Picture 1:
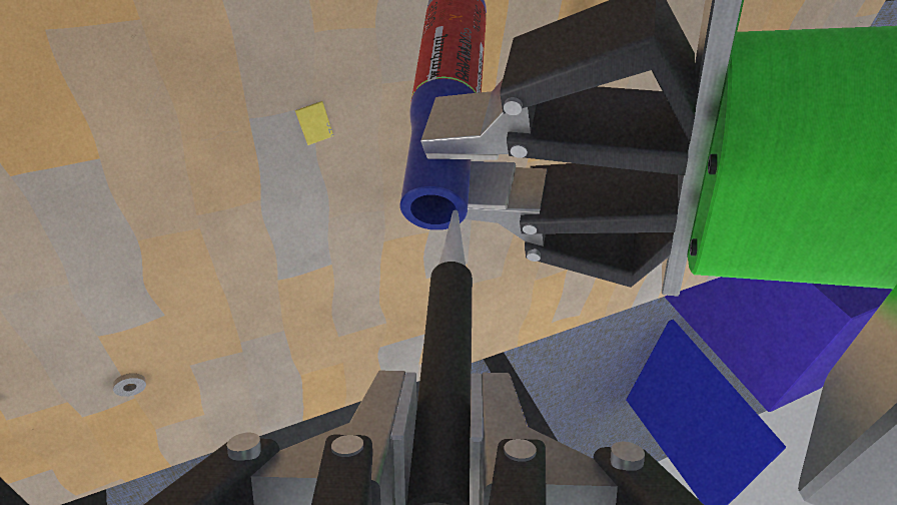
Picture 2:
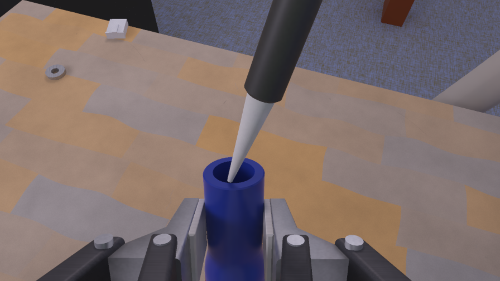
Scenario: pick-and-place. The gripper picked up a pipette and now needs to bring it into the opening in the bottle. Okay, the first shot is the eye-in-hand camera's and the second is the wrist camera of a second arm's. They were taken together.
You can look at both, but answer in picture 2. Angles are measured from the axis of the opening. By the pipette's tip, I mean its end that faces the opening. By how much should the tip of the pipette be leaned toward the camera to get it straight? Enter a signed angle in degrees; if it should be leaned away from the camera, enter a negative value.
7°
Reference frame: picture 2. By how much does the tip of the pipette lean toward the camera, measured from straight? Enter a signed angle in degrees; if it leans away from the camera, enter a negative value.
-7°
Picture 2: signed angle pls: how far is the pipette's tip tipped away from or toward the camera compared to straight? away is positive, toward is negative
+7°
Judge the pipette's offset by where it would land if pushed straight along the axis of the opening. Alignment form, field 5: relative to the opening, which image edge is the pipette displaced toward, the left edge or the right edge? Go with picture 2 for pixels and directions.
Left edge
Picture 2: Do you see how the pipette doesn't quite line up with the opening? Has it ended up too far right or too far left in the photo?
It's ended up too far left.
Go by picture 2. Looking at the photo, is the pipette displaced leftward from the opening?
Yes
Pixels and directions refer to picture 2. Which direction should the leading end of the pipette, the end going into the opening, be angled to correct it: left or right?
right
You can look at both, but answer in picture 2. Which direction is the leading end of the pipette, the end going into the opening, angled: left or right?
left
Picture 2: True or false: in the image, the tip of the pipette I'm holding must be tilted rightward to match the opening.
True
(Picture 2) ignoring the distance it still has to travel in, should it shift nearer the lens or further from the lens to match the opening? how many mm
further from the lens, 6.4 mm
